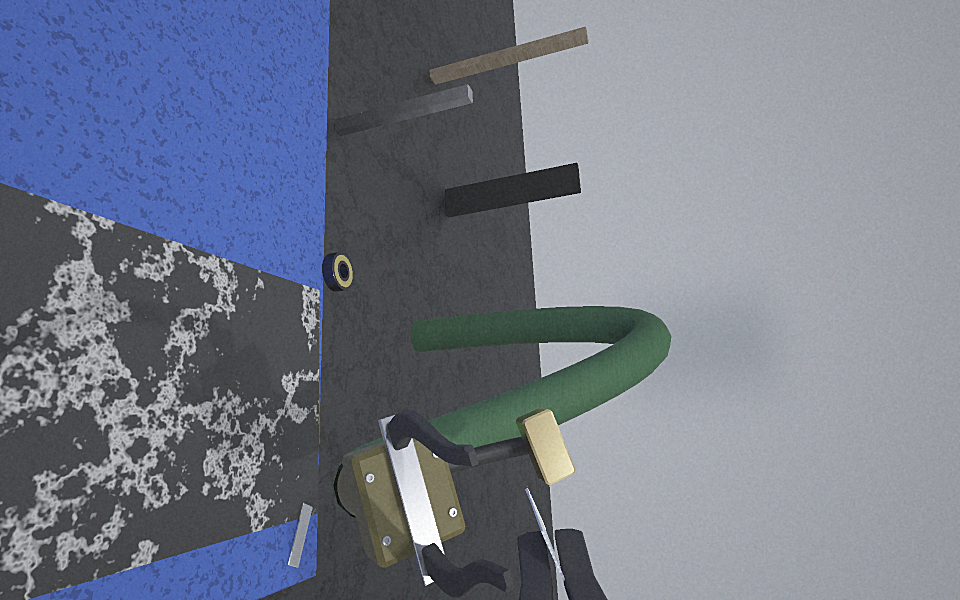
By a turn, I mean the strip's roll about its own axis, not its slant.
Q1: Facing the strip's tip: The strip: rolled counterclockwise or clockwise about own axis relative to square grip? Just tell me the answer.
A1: Clockwise
